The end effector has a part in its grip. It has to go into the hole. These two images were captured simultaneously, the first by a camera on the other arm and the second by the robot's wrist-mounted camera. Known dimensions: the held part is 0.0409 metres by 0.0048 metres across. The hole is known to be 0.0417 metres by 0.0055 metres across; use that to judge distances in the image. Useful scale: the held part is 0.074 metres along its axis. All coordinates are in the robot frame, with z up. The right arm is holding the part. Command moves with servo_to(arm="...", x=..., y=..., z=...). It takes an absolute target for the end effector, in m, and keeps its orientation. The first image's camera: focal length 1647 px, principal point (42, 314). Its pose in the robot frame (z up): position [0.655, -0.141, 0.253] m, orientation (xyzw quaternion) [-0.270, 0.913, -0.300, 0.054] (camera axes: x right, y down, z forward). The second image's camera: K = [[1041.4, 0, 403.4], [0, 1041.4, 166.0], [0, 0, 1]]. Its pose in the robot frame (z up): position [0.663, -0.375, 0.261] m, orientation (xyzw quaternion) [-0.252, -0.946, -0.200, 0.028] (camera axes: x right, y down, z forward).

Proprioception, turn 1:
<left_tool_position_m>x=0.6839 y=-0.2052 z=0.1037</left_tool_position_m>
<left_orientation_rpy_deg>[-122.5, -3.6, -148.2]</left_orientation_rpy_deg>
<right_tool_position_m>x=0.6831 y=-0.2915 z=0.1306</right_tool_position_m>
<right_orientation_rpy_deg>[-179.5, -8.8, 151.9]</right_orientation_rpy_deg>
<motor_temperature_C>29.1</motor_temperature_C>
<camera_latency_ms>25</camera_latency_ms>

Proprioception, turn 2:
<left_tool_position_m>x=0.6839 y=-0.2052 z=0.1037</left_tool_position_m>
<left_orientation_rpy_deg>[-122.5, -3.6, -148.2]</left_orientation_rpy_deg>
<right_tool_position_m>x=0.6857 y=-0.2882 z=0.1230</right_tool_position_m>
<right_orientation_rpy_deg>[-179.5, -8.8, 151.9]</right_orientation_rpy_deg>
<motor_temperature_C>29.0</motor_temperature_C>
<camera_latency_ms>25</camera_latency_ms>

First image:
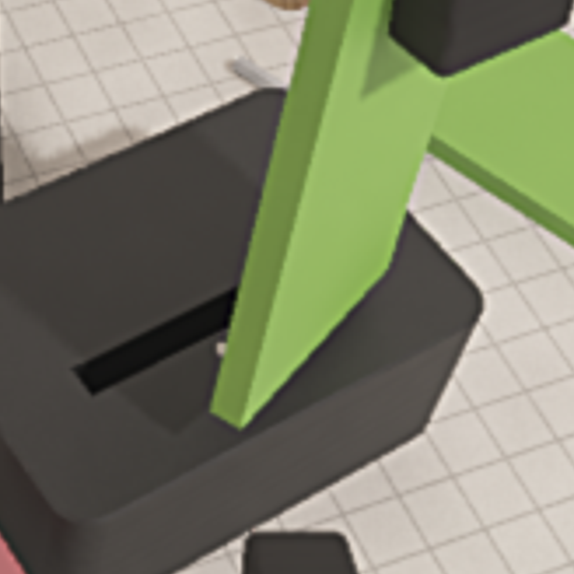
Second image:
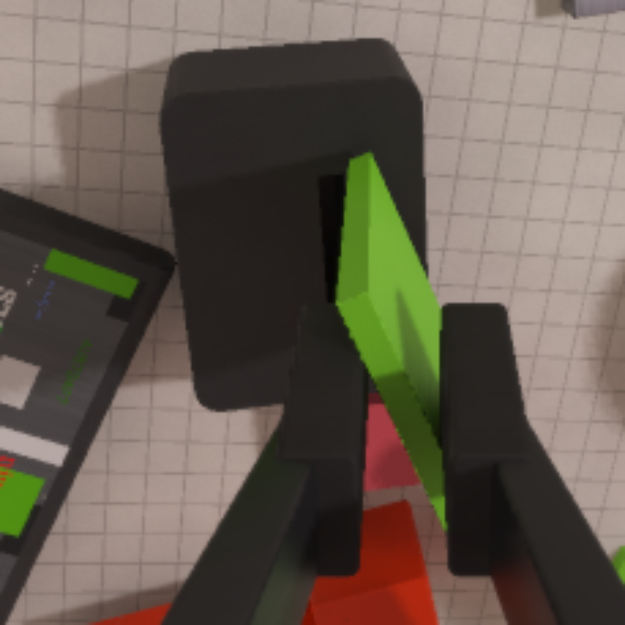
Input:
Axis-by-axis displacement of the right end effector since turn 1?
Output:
x=0.0026 y=0.0033 z=-0.0076
